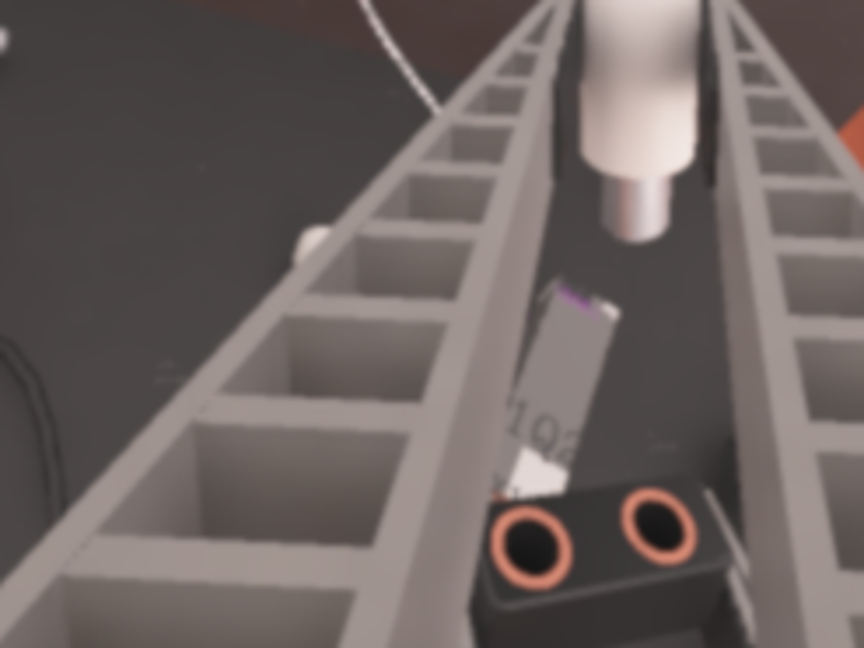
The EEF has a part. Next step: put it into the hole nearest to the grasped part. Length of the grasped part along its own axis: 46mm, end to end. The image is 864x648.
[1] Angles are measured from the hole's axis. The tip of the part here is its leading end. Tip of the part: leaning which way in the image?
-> Right

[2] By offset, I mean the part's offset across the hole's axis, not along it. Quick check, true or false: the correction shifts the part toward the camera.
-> False

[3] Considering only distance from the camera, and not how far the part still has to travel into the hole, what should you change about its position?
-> Move it farther from the camera

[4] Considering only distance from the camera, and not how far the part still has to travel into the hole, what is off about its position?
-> It is too close to the camera

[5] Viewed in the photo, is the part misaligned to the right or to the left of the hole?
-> Left

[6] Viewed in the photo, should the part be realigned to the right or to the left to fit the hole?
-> Right
